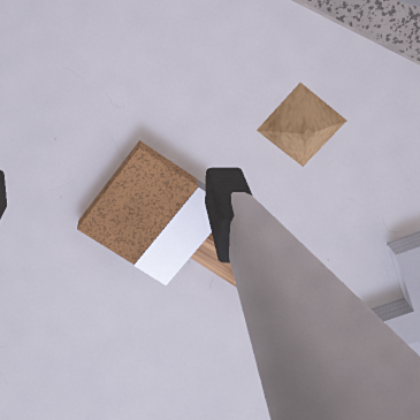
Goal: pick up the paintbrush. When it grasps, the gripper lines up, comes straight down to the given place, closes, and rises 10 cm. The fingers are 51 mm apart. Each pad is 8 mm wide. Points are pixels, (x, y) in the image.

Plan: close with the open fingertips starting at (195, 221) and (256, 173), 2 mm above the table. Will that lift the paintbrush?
No.
